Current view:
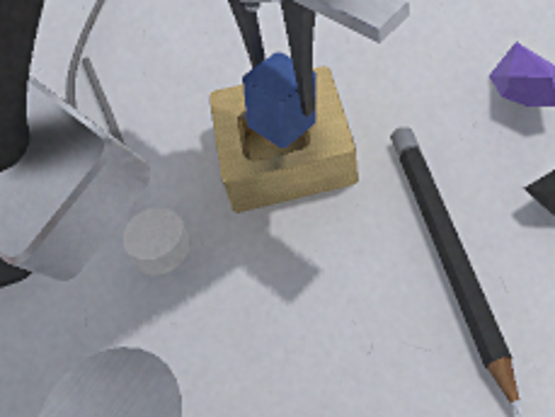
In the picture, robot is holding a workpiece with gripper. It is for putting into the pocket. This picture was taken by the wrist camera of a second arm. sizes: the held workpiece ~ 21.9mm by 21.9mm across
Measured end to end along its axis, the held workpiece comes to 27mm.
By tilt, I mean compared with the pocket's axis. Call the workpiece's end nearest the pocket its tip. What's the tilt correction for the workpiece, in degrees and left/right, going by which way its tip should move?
6° right
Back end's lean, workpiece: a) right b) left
a
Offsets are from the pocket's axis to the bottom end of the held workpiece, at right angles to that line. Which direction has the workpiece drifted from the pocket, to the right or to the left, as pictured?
It has drifted to the right.
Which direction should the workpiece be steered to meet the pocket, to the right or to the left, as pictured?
It should be steered to the left.
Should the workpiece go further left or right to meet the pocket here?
left
